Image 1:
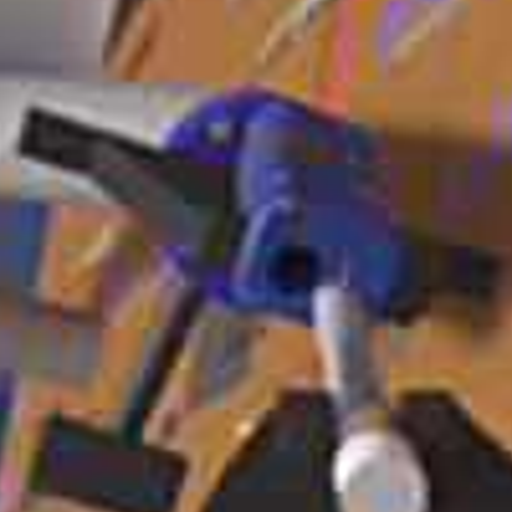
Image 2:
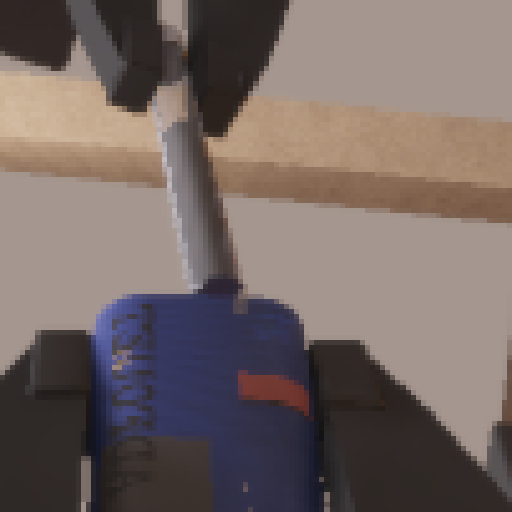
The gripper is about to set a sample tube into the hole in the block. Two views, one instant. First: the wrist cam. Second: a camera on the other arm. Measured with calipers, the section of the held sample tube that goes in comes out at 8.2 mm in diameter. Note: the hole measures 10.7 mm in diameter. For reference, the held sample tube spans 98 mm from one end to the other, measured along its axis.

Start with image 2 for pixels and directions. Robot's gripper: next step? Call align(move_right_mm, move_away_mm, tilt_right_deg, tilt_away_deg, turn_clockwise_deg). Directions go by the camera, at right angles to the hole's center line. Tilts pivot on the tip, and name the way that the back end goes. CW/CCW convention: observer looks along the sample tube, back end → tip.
align(-7.1, -0.9, 5, -10, 0)
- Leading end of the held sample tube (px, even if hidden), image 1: x=336, y=305
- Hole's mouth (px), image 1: x=297, y=273
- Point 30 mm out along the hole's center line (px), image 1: x=302, y=342
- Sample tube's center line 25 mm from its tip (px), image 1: x=344, y=339
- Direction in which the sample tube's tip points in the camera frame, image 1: [-0.04, -0.29, 0.96]
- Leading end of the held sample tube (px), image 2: x=218, y=297
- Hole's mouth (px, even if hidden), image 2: x=170, y=344
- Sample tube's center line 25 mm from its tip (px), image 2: x=199, y=215
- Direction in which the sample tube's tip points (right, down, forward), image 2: [0.06, 0.54, -0.84]
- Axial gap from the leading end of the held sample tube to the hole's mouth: 1.02 cm
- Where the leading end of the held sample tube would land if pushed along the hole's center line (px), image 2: x=221, y=346
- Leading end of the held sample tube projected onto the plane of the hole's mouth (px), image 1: x=333, y=283
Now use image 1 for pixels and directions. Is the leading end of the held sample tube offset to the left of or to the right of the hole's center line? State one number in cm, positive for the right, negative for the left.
0.65
